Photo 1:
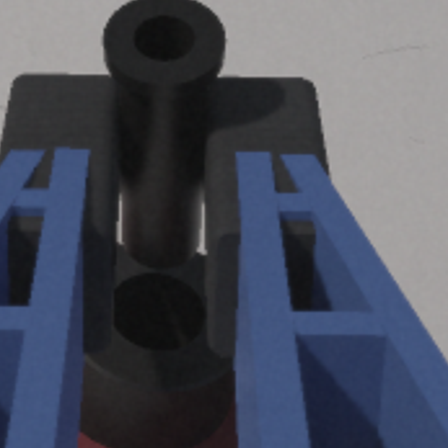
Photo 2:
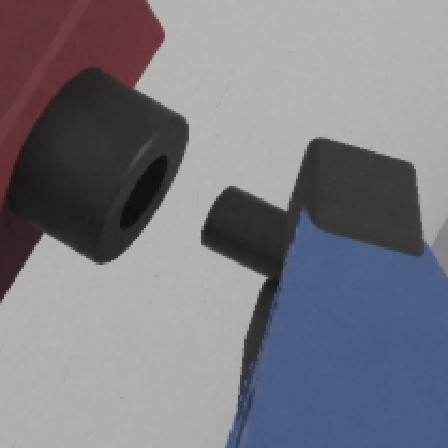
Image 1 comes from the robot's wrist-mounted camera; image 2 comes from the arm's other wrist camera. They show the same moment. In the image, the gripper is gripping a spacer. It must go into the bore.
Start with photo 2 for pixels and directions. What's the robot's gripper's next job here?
Tilt the spacer's rear end 4° toward the bottom of the picture and 7° away from the viewer, pivoting on its tip. Move the spacer 2.1 mm toward the bottom of the picture and 2.3 mm toward the viewer. Then slide it straight in.
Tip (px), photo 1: [161, 236]
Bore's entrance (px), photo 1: [157, 311]
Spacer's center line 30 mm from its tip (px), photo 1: [164, 45]
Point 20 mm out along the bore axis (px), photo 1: [182, 188]
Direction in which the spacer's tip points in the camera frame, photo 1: [0.00, 0.62, 0.78]
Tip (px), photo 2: [219, 216]
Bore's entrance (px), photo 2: [144, 192]
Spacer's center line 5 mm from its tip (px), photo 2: [254, 233]
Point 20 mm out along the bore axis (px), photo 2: [286, 275]
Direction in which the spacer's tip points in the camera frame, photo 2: [-0.87, -0.43, 0.25]
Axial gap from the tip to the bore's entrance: 8.9 mm
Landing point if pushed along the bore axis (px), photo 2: [157, 180]
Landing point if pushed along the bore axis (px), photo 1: [150, 288]
